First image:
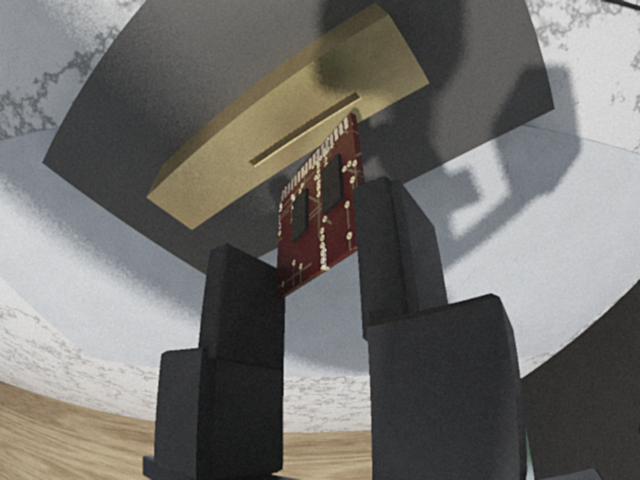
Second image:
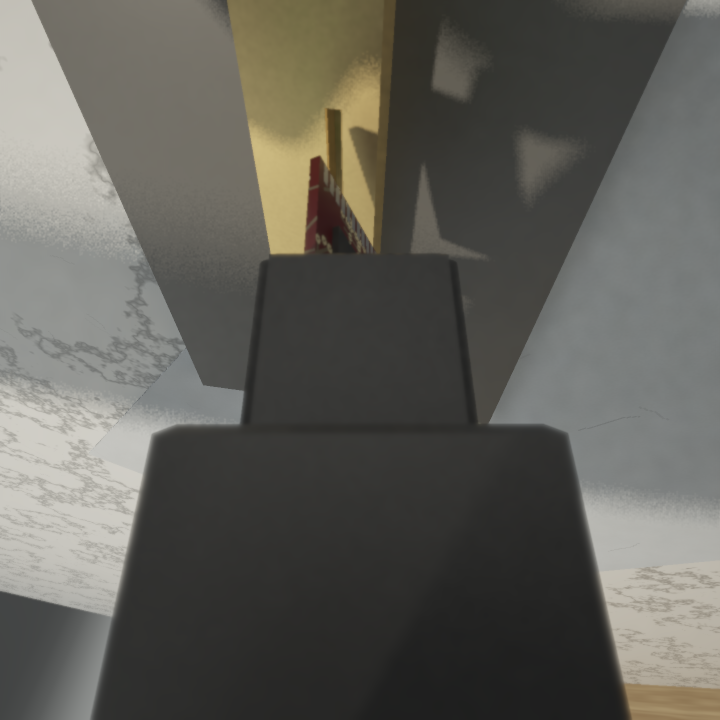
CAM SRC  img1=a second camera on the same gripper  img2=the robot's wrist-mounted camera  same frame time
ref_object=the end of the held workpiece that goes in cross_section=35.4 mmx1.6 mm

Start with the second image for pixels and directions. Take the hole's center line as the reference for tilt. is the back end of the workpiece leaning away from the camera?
yes
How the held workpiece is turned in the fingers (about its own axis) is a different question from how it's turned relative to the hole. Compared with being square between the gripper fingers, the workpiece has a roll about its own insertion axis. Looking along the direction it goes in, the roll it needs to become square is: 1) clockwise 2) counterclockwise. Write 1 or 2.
1
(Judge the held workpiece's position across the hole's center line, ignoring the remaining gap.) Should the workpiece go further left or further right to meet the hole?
left
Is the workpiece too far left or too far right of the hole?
right
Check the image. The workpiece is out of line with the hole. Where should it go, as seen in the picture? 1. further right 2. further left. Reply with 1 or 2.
2
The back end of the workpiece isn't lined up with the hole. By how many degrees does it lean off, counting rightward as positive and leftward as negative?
+10°
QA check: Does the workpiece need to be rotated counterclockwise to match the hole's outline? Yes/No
No
